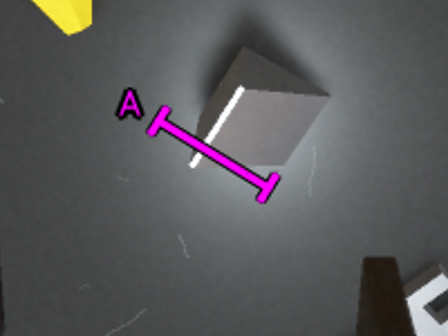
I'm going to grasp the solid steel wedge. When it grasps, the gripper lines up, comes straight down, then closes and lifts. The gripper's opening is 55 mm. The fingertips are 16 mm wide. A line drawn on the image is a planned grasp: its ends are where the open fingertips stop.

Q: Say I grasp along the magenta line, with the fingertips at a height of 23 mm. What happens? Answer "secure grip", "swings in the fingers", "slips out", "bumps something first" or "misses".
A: swings in the fingers
